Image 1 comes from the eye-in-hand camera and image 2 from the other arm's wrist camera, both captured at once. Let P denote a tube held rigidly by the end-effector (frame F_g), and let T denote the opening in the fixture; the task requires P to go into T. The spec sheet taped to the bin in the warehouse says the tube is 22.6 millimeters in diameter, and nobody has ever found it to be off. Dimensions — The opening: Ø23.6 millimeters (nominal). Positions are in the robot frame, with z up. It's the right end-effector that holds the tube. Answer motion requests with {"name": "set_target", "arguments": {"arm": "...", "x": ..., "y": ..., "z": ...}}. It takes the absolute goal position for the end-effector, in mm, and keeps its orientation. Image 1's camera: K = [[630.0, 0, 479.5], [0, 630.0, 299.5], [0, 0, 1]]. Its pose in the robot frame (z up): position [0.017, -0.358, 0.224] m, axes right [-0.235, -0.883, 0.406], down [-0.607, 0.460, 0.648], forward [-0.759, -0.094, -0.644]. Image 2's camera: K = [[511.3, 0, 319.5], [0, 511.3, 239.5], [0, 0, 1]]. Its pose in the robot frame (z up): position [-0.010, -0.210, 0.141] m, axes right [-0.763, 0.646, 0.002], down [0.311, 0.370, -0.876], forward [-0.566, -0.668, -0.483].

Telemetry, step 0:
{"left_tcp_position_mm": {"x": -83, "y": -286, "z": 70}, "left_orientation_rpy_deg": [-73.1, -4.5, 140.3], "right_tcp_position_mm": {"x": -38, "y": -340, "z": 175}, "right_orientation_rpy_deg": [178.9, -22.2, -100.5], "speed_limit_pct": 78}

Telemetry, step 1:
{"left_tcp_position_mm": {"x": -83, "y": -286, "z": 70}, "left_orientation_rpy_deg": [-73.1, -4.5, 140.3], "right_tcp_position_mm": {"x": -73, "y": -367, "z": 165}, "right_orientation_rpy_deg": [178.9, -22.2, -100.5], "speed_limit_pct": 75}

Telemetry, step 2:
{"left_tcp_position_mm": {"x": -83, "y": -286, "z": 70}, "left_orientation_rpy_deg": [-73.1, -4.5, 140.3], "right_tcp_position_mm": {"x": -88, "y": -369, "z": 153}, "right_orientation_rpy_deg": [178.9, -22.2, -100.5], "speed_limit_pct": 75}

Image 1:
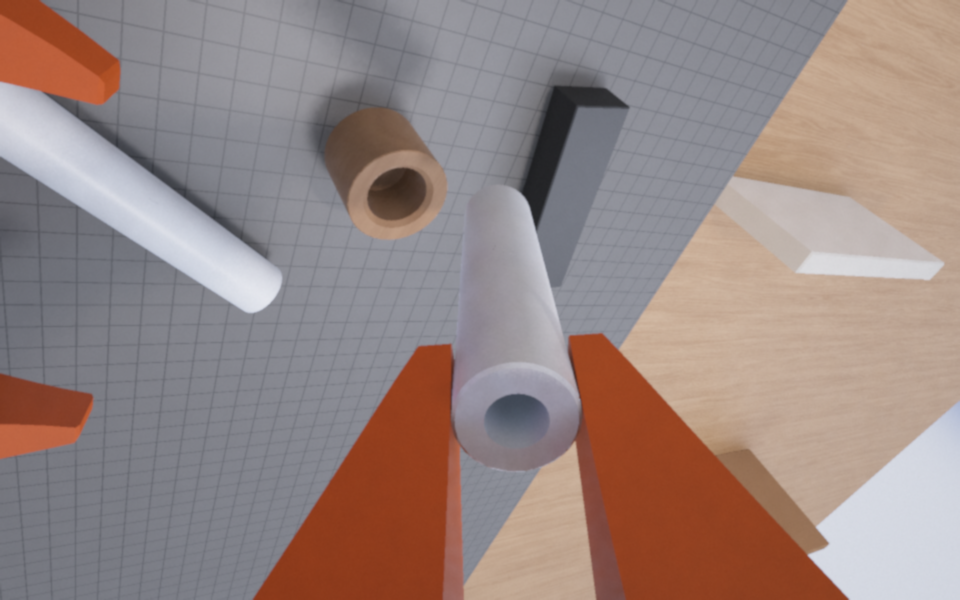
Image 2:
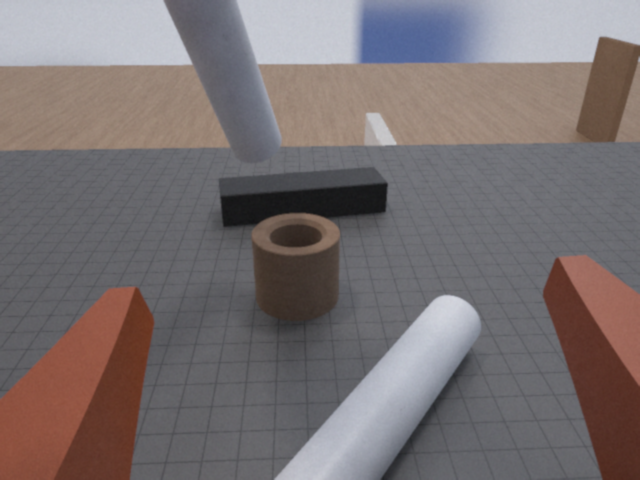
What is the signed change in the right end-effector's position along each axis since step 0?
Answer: {"x": -50, "y": -29, "z": -22}
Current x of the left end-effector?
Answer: -83 mm
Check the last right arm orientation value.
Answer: [178.9, -22.2, -100.5]
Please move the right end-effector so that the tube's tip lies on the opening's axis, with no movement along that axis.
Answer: {"name": "set_target", "arguments": {"arm": "right", "x": -89, "y": -343, "z": 153}}
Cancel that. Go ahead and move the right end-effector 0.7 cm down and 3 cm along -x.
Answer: {"name": "set_target", "arguments": {"arm": "right", "x": -118, "y": -369, "z": 146}}
